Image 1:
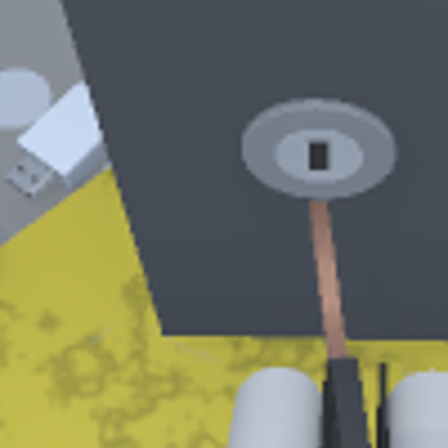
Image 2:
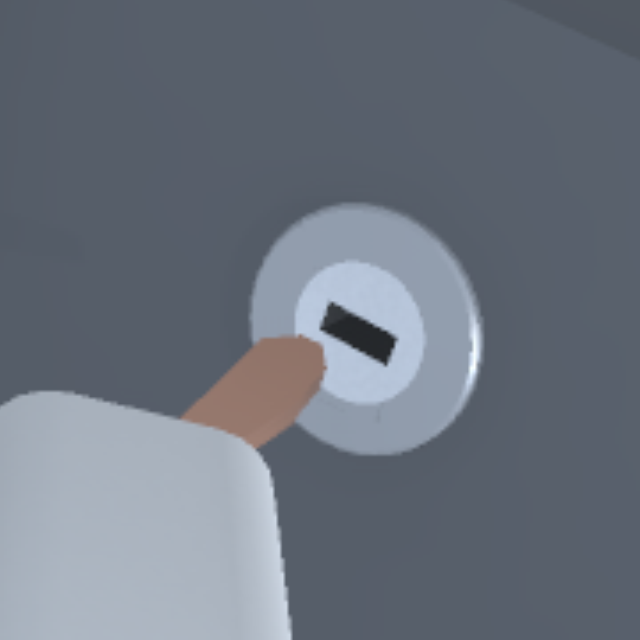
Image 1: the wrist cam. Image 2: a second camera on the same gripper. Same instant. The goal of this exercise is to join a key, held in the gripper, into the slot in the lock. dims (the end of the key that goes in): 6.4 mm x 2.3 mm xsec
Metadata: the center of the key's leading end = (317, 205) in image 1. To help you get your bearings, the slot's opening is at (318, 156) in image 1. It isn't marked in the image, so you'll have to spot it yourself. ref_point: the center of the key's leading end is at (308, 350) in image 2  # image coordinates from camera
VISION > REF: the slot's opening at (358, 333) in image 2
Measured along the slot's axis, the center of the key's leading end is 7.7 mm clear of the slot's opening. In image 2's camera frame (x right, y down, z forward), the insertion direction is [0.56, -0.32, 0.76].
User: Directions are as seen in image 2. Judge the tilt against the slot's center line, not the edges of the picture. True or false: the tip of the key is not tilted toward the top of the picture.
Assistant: False
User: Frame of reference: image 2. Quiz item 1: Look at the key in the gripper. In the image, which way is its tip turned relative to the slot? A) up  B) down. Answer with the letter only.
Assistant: A
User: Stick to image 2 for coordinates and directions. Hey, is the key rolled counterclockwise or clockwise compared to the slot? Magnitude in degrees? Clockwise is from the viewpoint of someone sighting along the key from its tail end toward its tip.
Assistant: 0°
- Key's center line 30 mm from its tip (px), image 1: (341, 385)
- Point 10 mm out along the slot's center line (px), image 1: (316, 217)
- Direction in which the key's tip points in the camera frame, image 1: [-0.12, -0.86, 0.50]
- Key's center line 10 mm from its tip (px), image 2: (257, 402)
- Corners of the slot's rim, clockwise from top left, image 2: (329, 300), (398, 337), (387, 366), (319, 329)
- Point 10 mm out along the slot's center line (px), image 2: (301, 360)
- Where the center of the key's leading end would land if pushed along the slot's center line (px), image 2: (351, 330)
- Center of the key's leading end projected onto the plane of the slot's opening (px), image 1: (319, 159)
